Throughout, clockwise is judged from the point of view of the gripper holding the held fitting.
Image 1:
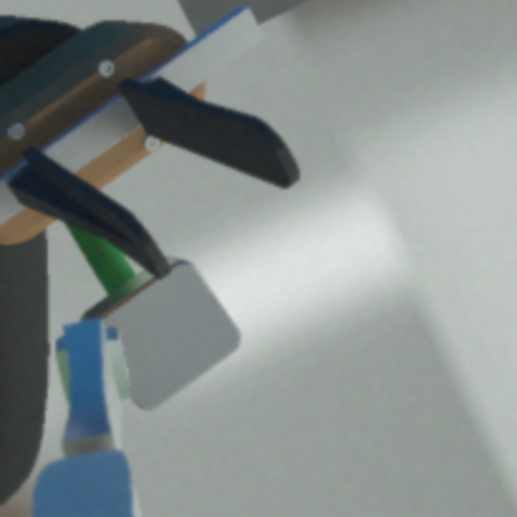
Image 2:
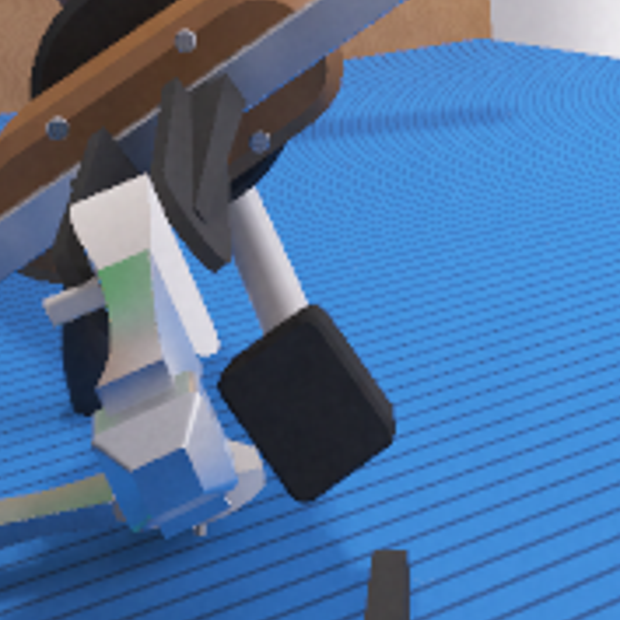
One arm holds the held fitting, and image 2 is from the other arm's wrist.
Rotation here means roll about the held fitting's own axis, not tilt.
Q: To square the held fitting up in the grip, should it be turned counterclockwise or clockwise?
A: clockwise

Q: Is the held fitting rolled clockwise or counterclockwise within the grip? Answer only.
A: counterclockwise
